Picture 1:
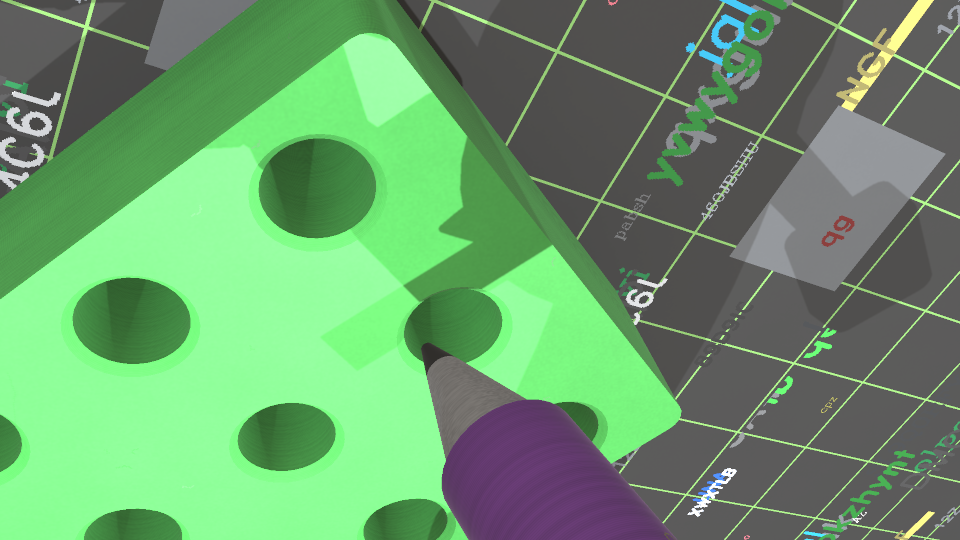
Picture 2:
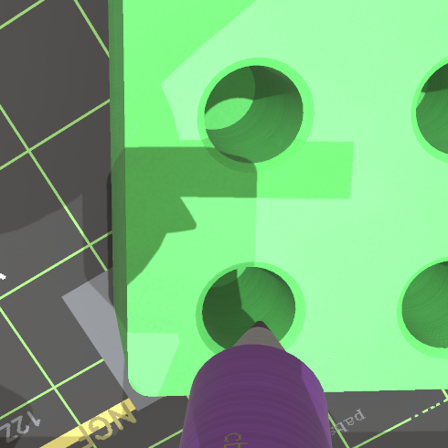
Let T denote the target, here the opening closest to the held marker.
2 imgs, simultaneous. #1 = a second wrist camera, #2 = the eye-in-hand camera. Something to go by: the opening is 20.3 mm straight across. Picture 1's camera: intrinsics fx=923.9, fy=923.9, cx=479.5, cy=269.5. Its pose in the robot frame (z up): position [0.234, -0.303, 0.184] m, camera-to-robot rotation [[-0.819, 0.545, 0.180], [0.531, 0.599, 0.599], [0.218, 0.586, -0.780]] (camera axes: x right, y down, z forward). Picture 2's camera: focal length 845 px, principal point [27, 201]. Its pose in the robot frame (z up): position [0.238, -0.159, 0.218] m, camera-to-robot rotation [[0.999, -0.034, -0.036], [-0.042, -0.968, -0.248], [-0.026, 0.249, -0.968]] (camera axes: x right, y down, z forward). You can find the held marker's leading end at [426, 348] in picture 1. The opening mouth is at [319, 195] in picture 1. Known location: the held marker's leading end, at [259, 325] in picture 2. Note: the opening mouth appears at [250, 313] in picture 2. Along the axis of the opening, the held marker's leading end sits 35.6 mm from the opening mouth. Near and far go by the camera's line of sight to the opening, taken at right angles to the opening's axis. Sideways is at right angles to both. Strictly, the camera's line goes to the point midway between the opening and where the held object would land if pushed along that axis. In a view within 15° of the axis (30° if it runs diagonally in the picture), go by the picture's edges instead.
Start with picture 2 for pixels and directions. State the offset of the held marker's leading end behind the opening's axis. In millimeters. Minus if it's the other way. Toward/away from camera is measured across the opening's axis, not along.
-14.2
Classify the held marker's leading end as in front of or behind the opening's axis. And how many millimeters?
14.2 mm in front
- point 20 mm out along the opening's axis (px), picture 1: [329, 262]
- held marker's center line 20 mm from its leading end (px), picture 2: [257, 377]
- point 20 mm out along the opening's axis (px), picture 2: [274, 352]
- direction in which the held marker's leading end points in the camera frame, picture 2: [0.27, -0.25, 0.93]
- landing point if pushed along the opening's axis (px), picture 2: [219, 260]
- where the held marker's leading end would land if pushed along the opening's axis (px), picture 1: [392, 218]
